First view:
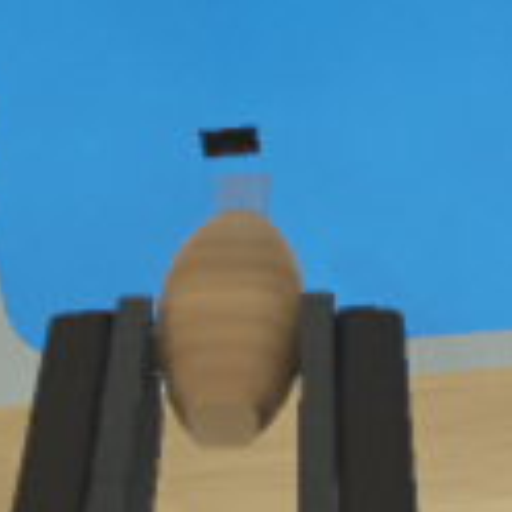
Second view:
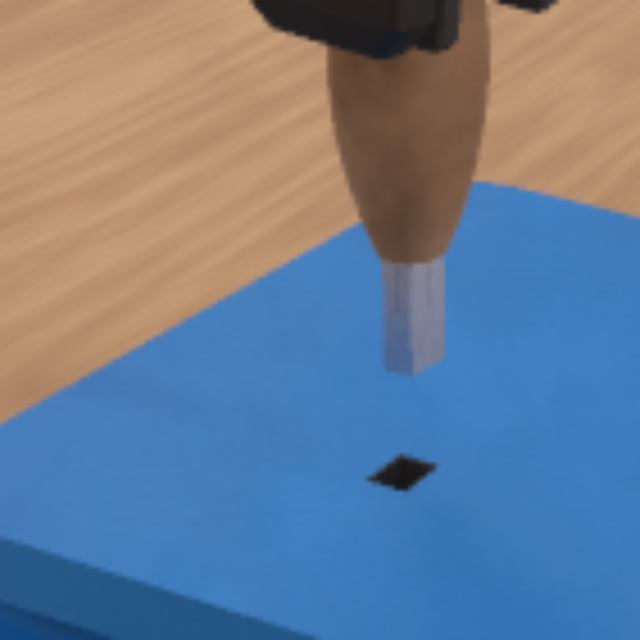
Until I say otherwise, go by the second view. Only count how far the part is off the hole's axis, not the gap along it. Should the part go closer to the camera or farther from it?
Closer

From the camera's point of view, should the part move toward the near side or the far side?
Toward the near side.

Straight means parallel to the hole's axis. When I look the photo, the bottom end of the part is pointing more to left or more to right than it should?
right

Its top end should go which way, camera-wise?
Toward the camera.

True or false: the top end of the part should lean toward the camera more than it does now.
True
